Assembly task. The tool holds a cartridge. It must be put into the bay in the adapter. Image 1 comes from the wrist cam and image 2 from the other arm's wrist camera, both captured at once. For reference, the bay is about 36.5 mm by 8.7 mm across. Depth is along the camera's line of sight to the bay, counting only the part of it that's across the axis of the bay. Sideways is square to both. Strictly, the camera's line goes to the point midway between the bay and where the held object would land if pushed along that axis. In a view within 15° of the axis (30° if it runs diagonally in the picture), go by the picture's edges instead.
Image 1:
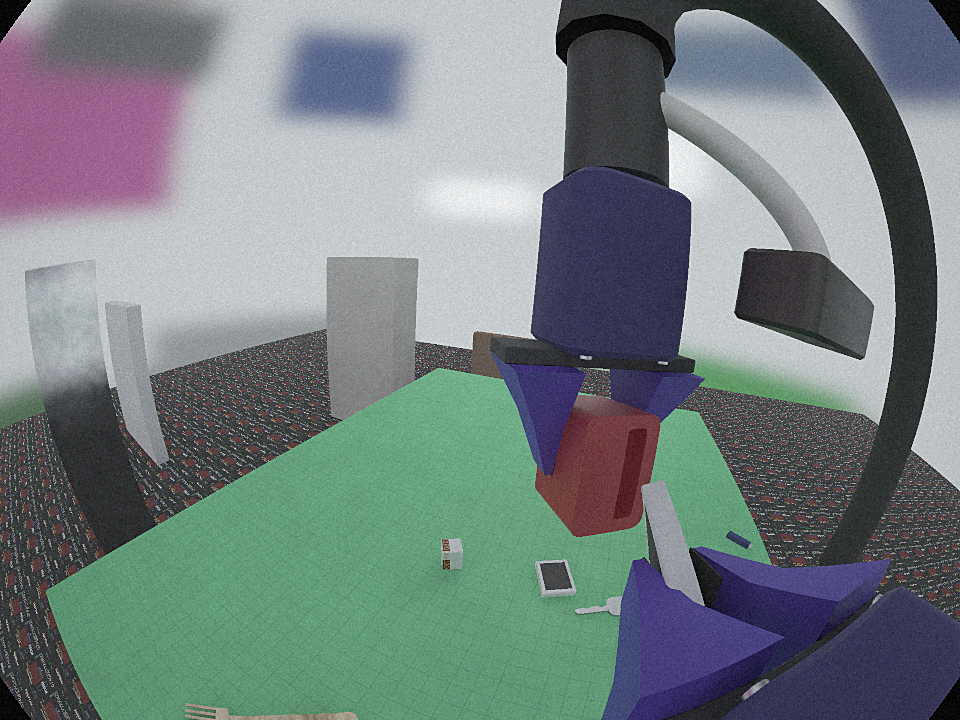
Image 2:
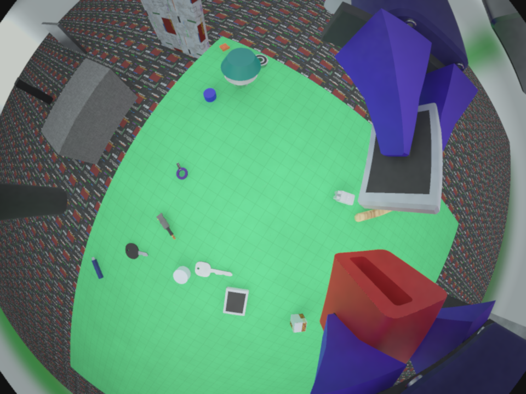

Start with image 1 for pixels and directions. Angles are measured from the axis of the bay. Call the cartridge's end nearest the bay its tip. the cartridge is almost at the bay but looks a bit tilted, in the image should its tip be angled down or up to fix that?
its tip should be angled down.
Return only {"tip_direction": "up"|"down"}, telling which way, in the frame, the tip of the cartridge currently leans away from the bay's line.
{"tip_direction": "up"}
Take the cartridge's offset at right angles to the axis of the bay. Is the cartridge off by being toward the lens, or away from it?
Toward the lens, 2 mm.
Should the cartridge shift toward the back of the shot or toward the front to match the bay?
Toward the back
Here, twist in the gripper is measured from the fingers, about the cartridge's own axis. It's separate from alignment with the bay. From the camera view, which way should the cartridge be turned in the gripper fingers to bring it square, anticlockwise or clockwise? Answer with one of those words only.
clockwise
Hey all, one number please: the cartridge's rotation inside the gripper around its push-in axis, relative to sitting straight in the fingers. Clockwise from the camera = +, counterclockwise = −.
-22.6°
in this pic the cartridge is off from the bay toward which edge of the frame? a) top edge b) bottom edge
b
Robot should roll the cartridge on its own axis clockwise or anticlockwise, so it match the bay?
clockwise
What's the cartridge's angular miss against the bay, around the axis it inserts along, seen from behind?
23.9 degrees counterclockwise
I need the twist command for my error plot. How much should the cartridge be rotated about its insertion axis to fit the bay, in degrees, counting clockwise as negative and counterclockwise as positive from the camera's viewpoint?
-23.9°
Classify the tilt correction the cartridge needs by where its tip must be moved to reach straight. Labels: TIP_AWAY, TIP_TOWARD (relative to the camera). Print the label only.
TIP_TOWARD
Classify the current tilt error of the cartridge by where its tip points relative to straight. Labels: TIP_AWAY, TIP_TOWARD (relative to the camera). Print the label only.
TIP_AWAY
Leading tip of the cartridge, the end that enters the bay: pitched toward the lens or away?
Away
